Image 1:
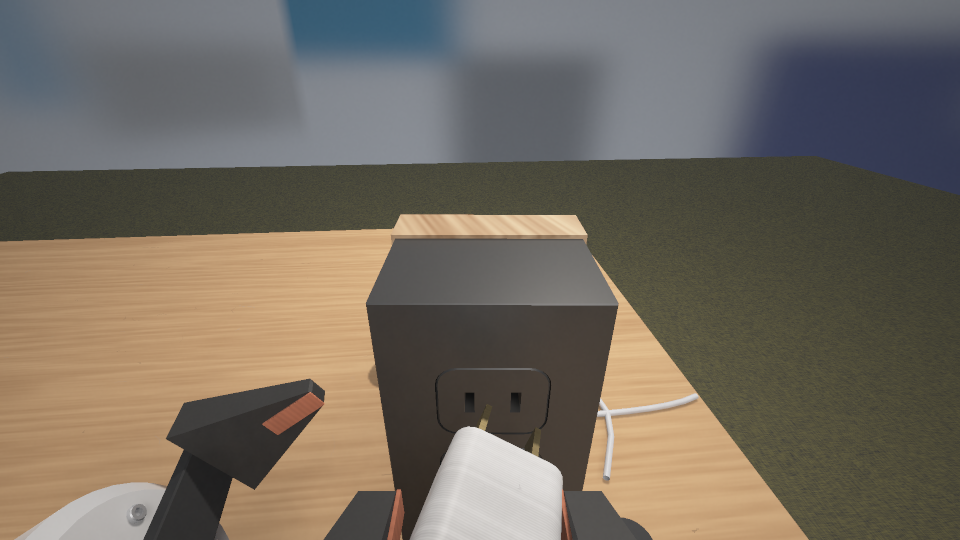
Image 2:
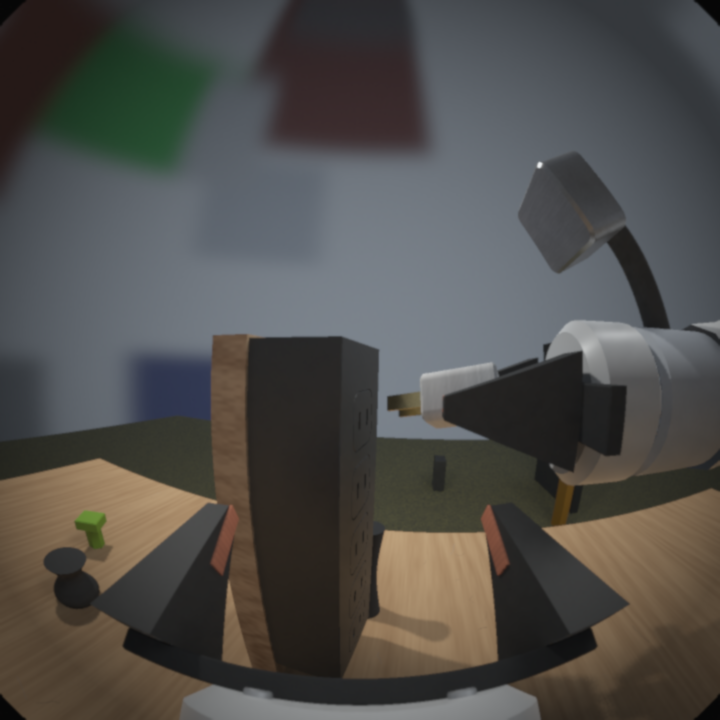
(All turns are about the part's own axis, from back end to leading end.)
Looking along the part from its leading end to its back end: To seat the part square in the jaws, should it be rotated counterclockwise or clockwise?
clockwise

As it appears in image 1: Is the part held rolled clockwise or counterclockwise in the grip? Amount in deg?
21° clockwise
